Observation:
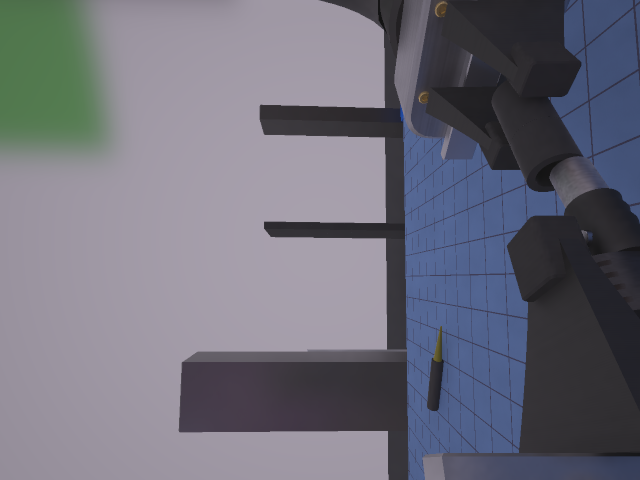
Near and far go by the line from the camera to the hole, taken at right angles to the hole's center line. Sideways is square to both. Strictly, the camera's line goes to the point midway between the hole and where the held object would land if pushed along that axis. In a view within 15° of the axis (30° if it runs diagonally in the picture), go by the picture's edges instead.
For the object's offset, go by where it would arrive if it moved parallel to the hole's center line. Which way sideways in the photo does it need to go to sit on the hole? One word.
left

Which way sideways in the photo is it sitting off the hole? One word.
right

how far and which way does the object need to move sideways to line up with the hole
3 mm left

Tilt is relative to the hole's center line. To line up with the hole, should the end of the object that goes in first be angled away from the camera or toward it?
toward
